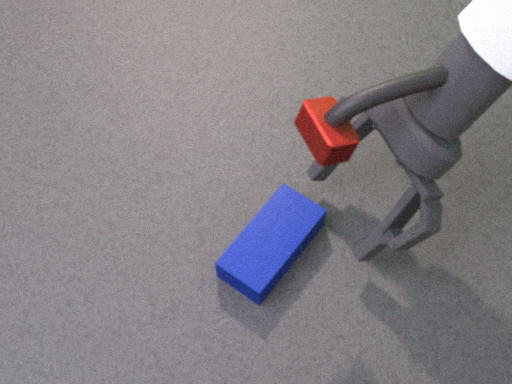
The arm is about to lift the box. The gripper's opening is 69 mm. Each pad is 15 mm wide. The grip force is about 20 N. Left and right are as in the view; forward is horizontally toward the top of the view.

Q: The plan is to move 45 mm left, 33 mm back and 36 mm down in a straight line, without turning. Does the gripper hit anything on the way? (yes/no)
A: yes
